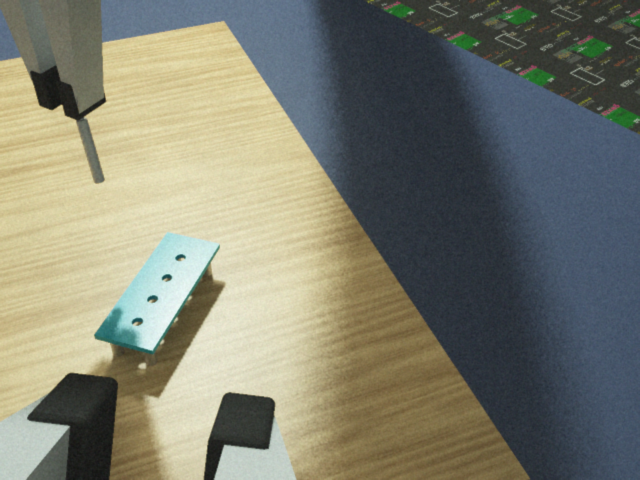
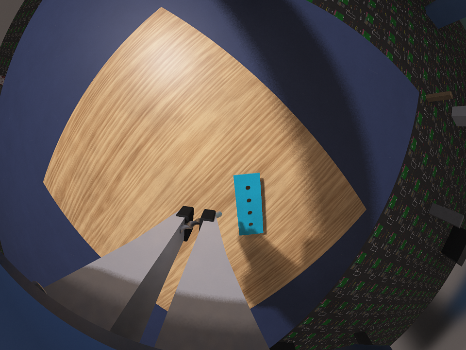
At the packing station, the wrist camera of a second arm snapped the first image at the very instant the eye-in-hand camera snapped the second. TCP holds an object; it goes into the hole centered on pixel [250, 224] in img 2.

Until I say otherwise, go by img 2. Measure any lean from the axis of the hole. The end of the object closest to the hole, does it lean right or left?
It leans right.
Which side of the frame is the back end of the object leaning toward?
Left
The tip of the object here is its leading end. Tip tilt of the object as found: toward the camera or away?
As found, the tip is tilted 14° away from the camera.
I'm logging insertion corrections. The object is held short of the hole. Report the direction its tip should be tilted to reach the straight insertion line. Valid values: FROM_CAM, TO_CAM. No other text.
TO_CAM
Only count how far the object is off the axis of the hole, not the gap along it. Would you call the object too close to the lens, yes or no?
Yes
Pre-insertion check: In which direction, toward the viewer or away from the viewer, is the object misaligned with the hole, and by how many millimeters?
Toward the viewer, 31.2 mm
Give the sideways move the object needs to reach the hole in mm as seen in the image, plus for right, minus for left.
+28.4 mm
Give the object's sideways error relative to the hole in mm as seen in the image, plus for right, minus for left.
-28.4 mm
